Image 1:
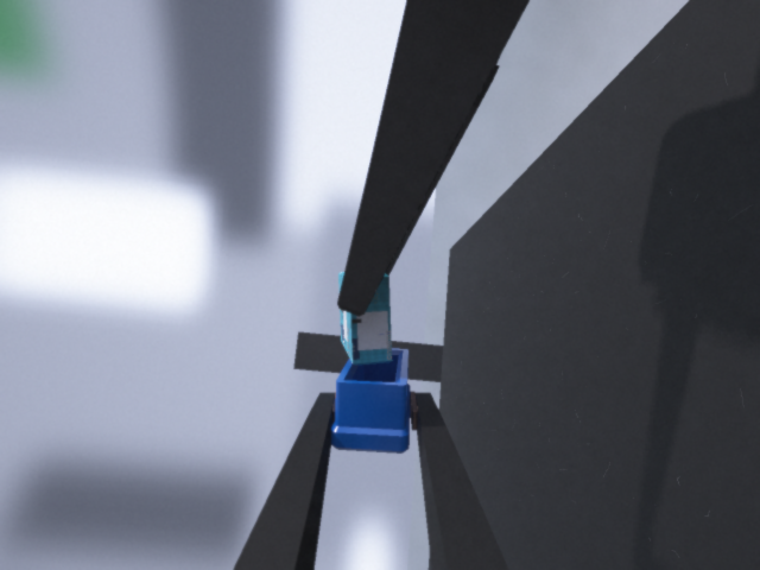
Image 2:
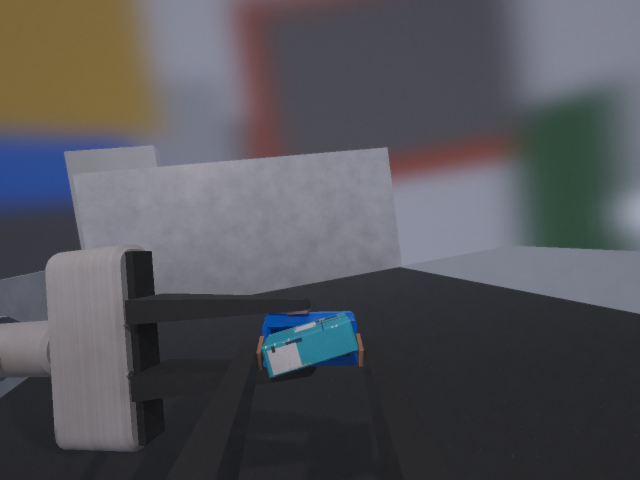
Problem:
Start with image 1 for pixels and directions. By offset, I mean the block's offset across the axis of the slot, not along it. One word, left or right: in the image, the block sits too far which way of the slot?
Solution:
left
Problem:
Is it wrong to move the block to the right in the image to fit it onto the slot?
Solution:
No
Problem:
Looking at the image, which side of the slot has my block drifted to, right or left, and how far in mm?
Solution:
Left, 5.9 mm
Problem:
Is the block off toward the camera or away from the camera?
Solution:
away from the camera
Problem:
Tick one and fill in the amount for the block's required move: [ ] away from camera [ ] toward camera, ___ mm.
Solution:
Toward camera, 0.9 mm
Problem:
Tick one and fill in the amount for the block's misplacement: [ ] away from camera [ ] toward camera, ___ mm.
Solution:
Away from camera, 0.9 mm
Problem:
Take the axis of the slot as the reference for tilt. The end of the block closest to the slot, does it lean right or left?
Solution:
It leans right.
